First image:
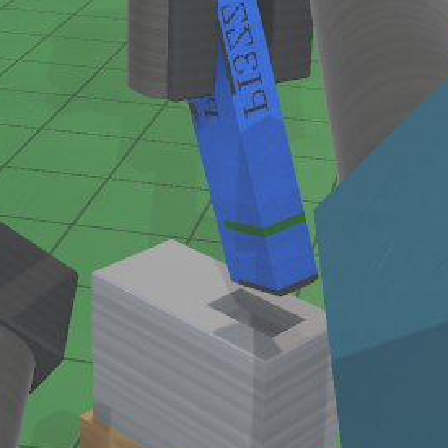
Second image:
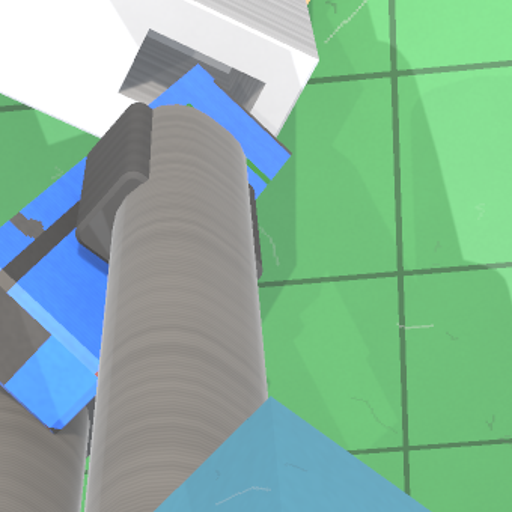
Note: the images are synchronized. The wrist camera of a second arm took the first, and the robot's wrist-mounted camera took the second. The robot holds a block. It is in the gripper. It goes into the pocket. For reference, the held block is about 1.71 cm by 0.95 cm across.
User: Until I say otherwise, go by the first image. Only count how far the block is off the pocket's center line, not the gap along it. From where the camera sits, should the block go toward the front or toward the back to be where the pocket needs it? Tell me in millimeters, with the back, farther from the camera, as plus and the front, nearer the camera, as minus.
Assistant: +3.9 mm
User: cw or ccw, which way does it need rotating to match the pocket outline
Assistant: ccw
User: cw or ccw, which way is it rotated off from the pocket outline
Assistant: cw
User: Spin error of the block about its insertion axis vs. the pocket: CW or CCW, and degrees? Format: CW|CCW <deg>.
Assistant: CW 14
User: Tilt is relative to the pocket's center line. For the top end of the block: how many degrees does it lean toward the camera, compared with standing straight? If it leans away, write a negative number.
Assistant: -9°
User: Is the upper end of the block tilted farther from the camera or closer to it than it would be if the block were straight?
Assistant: farther
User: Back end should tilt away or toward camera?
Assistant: toward
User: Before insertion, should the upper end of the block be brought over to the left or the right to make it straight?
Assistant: right
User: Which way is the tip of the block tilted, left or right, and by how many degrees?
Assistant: Right, 15 degrees
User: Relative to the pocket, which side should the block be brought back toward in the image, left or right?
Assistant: Left
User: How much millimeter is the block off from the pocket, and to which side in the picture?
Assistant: 3.5 mm to the right
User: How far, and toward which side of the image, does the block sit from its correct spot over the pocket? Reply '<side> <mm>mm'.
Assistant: right 3.5mm
